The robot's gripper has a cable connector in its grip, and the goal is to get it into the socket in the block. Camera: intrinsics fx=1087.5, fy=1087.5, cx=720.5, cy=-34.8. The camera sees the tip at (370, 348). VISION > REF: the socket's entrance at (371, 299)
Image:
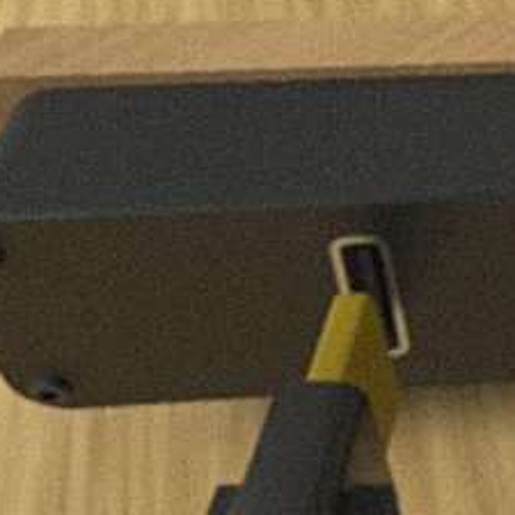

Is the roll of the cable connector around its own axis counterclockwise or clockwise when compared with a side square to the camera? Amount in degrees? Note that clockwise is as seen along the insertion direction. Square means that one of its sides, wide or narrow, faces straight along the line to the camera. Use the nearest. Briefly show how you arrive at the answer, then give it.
Across its tip, its midline runs from (350, 348) to (389, 348)
Square to the camera, that would run from (350, 344) to (389, 352)
So it's rolled about 20° counterclockwise
So: 20 degrees counterclockwise
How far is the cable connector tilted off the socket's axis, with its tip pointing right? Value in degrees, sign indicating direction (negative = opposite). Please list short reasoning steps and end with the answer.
Tip at (370, 348)
10 mm back along its center line: (345, 432)
If it were straight, that would be at (354, 432)
The difference has a component of 9.2 px left
At about 10.06 px/mm, that's 9.2 / 10.06 = 0.9 mm
Its back end leans asin(0.9 / 10) = 5° that way, so its tip points right
So: +5
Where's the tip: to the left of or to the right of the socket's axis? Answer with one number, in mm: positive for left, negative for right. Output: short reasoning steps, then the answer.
Tip at (370, 348), socket at (371, 299)
Gap along the axis ≈ 6.4 mm
Pushed straight in, it lands at (378, 300)
Its miss has a component of 7.6 px right
Scale that way ≈ 8.97 px/mm
Offset = 7.6 / 8.97 = 0.8 mm
So: -0.8
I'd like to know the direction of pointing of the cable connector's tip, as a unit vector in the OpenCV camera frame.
[-0.01, -0.58, 0.81]
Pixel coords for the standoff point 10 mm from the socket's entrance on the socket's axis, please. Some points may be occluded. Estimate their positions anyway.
(356, 376)
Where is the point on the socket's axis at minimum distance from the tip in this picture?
(362, 347)
